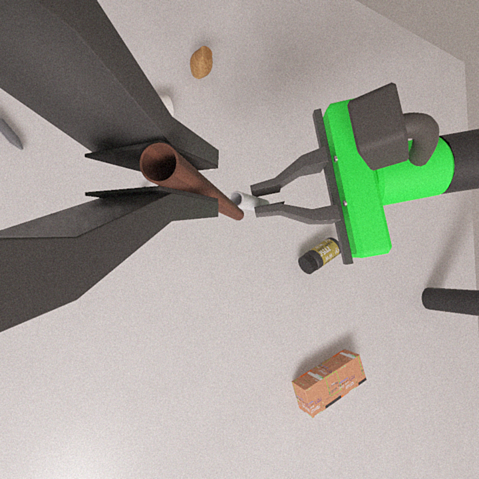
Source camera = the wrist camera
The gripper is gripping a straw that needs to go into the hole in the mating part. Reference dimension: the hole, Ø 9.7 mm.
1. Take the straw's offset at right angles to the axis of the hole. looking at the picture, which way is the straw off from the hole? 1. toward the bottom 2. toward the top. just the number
1
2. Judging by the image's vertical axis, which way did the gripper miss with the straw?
Down
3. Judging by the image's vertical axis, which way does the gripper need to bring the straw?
Up
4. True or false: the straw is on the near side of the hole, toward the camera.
True
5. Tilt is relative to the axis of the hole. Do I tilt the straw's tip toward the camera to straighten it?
Yes.
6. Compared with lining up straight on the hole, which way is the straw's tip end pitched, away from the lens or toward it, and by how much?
Away from the lens, 19°
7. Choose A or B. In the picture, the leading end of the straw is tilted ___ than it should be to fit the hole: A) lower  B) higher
A
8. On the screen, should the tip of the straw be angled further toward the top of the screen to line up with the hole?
Yes
